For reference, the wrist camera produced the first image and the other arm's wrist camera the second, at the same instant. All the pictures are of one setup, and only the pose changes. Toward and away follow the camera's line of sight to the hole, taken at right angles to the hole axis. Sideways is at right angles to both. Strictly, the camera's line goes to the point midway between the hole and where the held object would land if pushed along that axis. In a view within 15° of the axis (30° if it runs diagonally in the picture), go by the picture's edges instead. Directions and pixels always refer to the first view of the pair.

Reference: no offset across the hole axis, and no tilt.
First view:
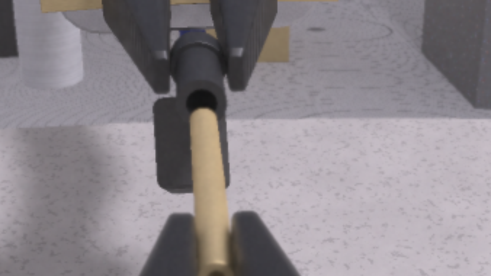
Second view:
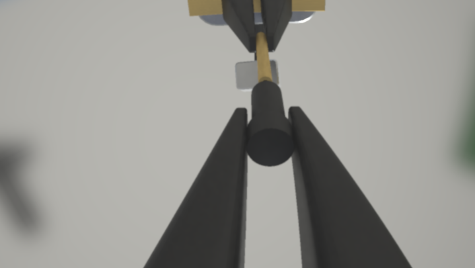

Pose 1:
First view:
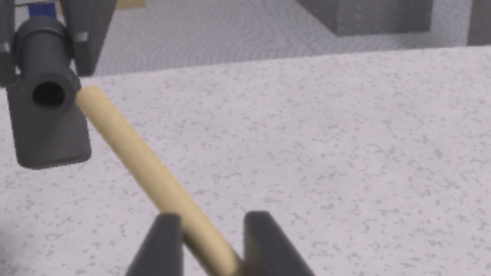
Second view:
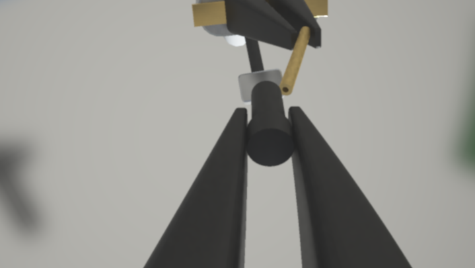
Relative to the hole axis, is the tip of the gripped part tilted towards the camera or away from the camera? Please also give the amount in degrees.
8° towards
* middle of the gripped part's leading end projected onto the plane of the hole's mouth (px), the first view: (84, 78)

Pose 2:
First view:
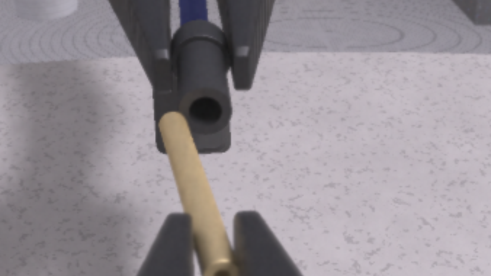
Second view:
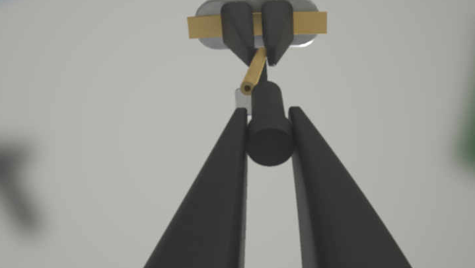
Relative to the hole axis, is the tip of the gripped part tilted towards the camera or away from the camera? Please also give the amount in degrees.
7° away
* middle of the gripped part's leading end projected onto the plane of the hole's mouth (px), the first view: (172, 121)

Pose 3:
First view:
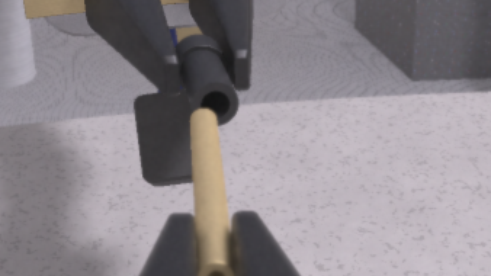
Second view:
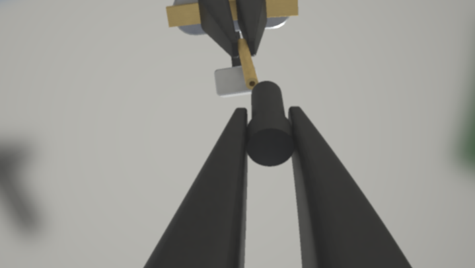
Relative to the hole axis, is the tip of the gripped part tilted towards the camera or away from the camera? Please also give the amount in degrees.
3° away
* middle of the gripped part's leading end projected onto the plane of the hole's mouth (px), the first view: (191, 86)

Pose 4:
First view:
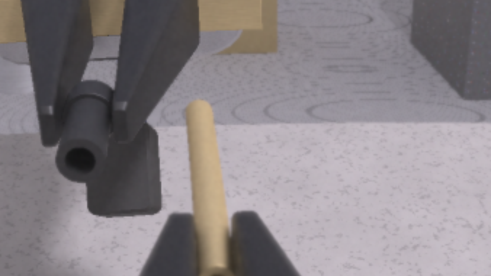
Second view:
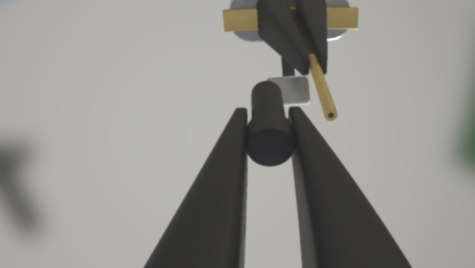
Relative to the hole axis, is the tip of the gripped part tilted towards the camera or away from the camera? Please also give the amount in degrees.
2° towards
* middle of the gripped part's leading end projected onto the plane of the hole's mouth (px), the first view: (197, 100)
